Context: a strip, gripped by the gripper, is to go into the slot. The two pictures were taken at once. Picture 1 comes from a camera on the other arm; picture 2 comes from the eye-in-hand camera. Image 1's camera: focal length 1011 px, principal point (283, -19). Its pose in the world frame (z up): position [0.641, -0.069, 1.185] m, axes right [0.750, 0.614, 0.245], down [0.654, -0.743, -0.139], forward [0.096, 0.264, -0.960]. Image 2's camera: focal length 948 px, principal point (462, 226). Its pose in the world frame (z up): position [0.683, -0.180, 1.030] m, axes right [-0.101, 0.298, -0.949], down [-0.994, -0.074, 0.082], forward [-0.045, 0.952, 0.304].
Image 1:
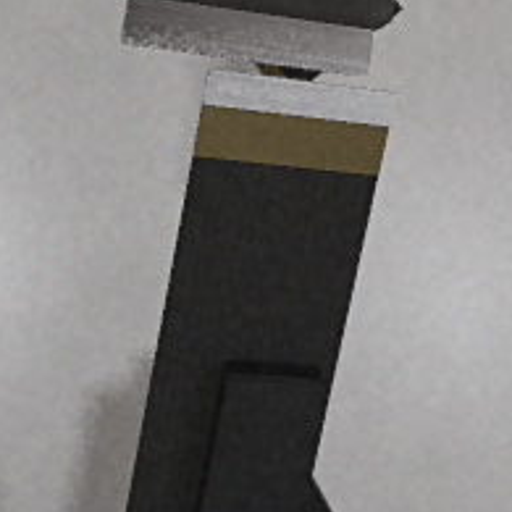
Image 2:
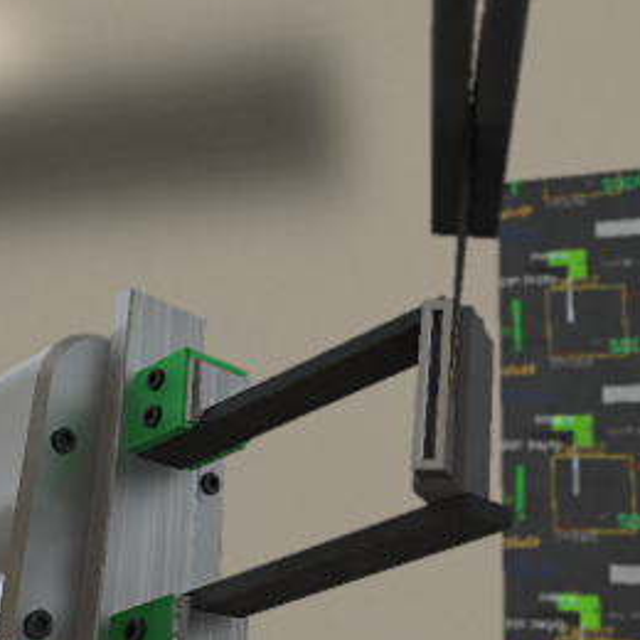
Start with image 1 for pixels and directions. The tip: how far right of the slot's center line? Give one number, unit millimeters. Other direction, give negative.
6.9
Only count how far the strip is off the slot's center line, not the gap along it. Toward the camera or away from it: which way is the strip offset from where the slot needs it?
Away
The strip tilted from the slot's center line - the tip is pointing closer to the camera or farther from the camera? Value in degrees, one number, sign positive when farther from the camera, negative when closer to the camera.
-15
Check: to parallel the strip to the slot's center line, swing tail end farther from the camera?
No
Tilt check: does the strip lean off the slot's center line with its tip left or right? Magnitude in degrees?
Right, 4°
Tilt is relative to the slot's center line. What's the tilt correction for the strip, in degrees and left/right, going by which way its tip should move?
4° left
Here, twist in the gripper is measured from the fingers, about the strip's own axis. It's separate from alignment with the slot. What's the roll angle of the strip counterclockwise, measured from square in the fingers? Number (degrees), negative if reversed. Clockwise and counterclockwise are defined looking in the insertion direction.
-2
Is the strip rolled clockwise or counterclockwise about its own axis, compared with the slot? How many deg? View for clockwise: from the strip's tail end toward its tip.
Clockwise, 3°
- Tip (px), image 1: (304, 81)
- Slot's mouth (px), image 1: (244, 60)
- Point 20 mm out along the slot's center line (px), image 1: (218, 250)
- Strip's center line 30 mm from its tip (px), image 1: (254, 326)
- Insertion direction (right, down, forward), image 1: [0.13, -0.99, 0.10]
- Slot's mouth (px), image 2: (432, 380)
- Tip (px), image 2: (456, 326)
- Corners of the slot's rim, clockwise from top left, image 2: (432, 308), (442, 308), (433, 457), (422, 457)
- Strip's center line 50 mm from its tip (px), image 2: (469, 143)
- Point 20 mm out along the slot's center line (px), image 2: (391, 327)
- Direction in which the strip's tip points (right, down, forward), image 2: [-0.03, 0.47, 0.88]
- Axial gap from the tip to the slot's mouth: 1.3 mm
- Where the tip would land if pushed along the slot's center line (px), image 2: (458, 330)
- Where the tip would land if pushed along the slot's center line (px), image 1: (306, 69)
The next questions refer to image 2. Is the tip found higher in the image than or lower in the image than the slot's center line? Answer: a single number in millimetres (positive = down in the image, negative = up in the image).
-7.5
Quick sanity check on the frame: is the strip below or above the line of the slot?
Above
